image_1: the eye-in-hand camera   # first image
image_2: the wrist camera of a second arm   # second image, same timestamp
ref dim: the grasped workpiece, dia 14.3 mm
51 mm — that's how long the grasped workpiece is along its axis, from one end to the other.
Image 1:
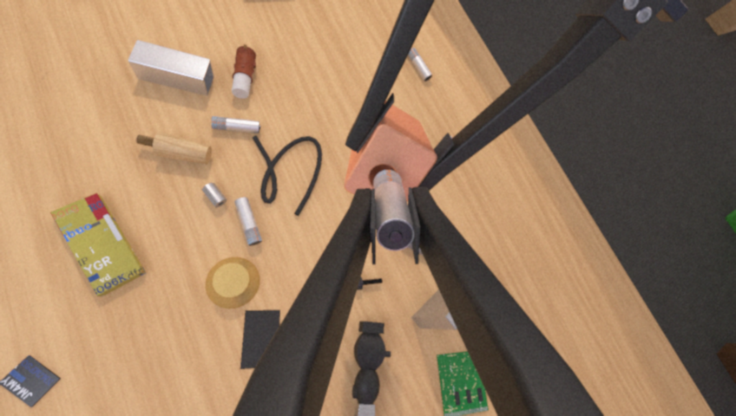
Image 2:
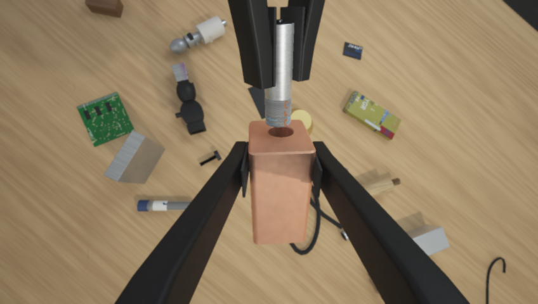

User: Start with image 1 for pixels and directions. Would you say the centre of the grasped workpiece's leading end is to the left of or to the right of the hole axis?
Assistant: Right
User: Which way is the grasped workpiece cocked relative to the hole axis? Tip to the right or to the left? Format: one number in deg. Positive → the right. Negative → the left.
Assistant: -2
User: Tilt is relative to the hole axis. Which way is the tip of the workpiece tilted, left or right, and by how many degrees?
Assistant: Left, 2 degrees
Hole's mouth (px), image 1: [383, 178]
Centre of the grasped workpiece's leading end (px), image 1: [387, 182]
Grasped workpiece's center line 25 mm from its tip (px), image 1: [390, 205]
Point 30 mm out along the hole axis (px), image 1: [384, 204]
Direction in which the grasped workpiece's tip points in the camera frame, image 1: [-0.01, -0.46, 0.89]
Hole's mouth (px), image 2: [280, 131]
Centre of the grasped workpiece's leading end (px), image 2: [278, 122]
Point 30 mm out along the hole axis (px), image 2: [282, 79]
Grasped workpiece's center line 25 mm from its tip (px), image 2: [278, 78]
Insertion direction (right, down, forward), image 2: [0.00, 0.86, 0.52]
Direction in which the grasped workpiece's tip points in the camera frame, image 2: [0.02, 0.84, 0.54]
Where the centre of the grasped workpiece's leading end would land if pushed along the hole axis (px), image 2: [277, 131]
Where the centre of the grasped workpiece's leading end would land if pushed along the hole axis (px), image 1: [387, 177]
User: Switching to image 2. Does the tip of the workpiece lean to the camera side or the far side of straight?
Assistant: It leans to the far side, by 2°.
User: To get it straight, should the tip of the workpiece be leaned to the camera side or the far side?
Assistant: Lean it 2° to the camera side.
